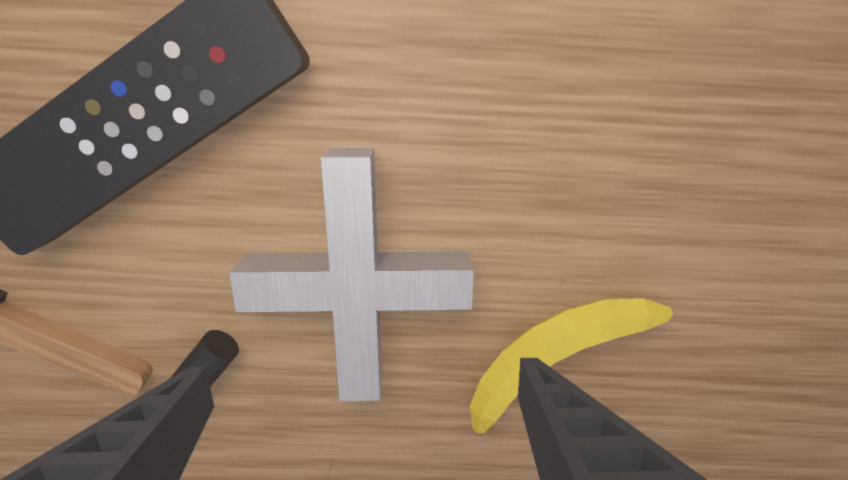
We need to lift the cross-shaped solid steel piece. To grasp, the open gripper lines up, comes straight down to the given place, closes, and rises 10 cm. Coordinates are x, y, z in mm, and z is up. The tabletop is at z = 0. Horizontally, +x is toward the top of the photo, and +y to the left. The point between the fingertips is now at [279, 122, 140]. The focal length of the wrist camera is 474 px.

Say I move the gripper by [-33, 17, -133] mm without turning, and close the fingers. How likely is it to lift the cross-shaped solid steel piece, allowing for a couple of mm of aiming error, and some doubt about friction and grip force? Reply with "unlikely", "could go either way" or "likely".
unlikely

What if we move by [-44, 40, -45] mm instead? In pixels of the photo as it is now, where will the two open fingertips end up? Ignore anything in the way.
[171, 406] and [388, 400]

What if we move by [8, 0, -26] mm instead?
[237, 316] and [504, 309]

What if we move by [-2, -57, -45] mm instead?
[411, 311] and [643, 305]

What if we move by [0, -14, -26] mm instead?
[282, 335] and [542, 328]

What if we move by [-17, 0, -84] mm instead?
[288, 300] and [477, 295]

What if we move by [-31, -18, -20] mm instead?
[300, 422] and [552, 415]

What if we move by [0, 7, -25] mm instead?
[217, 339] and [481, 332]
